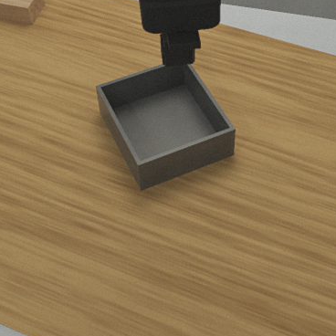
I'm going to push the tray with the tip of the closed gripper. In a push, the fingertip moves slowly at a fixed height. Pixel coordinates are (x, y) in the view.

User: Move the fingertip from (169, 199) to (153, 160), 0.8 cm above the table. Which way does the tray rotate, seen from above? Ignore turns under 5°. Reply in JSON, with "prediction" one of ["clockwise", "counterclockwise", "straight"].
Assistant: {"prediction": "clockwise"}
